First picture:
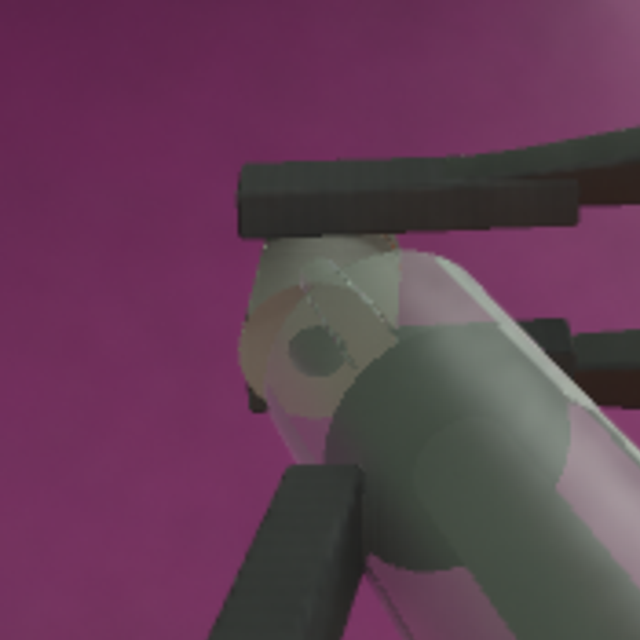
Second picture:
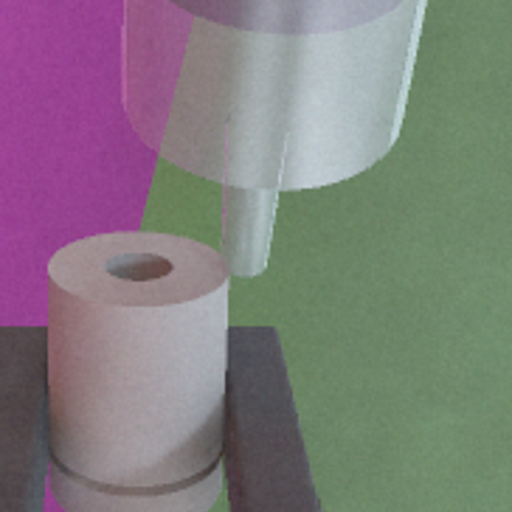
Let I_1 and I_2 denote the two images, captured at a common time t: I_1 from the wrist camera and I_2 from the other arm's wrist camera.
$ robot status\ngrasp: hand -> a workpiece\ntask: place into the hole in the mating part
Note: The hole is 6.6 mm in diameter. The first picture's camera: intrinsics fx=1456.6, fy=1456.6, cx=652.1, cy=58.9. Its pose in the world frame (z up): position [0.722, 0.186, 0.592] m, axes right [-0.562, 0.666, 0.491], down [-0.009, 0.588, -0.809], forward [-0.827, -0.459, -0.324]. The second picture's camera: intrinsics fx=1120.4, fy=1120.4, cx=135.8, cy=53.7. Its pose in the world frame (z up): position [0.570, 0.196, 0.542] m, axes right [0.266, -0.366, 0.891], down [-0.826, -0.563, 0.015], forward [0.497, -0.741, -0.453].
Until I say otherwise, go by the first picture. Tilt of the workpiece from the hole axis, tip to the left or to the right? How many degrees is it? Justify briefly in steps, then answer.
Tip at (318, 276)
50 mm back along its center line: (513, 529)
If it were straight, that would be at (268, 576)
The difference has a component of 237.2 px to the right
At about 12.5 px/mm, that's 237.2 / 12.5 = 19.0 mm
Its back end leans asin(19.0 / 50) = 22° that way, so its tip points to the left
Answer: Left, 22 degrees
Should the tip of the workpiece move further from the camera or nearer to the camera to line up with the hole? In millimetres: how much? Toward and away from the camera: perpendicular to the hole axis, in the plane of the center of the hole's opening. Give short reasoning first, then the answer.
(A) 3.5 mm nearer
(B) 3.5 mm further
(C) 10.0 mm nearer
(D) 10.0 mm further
The first picture: tip at (318, 276), hole at (317, 351)
The second picture: tip at (243, 260), hole at (138, 266)
Let g be the gap along the axis, d the offset away from the first picture's camera, and s the offset to the right in the first picture
s ≈ -1.2 mm
In the first picture it looks -8.1 mm out along the axis: 0.51 g + 0.86 d + 0.01 s = -8.1
In the second picture it looks 0.7 mm out along the axis: 0.91 g + 0.07 d - 0.4 s = 0.7
Solving: g = 1.0 mm, d = -10.0 mm
Answer: D
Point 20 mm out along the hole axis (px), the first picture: (301, 455)
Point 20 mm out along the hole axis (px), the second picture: (141, 64)
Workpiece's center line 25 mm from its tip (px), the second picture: (266, 48)
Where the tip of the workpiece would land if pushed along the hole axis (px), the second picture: (243, 269)
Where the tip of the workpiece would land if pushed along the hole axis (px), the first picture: (319, 272)
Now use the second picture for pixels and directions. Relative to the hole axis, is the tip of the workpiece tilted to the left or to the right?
Left
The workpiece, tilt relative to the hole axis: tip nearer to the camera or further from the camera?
Further
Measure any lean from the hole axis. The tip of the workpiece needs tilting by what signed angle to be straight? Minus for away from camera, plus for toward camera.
+23°
